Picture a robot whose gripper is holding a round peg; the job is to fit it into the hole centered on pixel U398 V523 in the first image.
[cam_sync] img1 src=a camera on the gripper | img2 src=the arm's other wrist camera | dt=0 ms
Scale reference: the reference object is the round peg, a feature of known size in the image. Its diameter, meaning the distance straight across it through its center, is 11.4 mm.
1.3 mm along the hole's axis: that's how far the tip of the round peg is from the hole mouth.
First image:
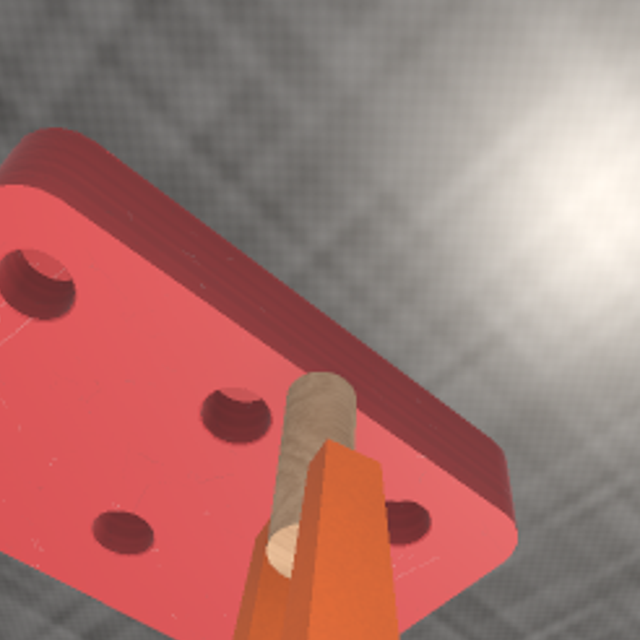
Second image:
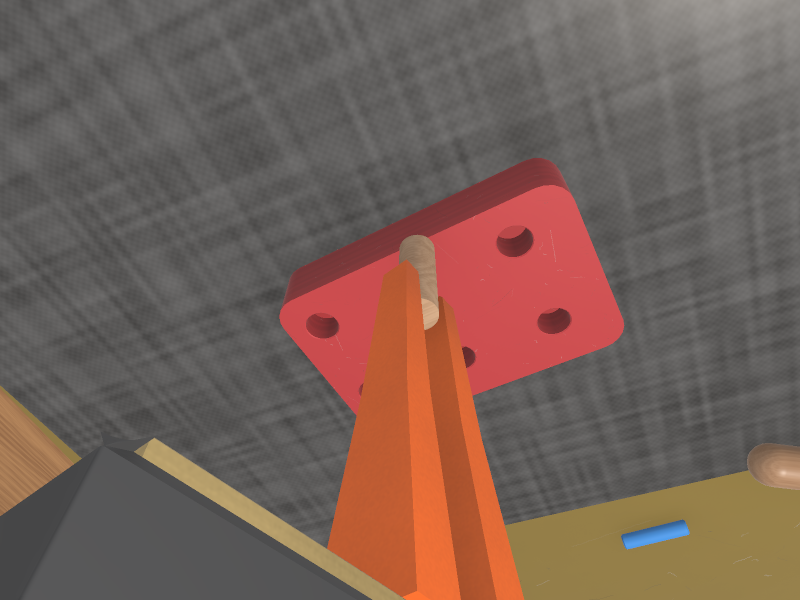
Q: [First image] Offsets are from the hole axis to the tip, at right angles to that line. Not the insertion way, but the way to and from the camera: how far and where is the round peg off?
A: 29 mm too close to the camera
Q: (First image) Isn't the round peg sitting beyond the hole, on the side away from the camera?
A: No
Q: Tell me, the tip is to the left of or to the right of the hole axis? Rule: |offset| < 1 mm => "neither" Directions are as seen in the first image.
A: left
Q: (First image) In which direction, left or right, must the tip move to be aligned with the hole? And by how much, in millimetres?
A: right, 14 mm
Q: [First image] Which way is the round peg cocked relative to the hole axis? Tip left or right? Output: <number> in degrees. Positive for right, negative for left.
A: 0
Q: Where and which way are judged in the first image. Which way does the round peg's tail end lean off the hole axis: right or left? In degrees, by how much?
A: 0°
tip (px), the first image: (321, 400)
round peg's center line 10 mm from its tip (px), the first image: (318, 439)
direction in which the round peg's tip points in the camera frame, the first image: [0.03, -0.69, 0.72]
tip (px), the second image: (416, 250)
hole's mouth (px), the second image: (514, 242)
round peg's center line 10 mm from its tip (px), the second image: (417, 266)
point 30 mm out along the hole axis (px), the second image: (530, 296)
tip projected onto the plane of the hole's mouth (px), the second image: (416, 248)
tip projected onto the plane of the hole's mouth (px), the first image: (322, 396)
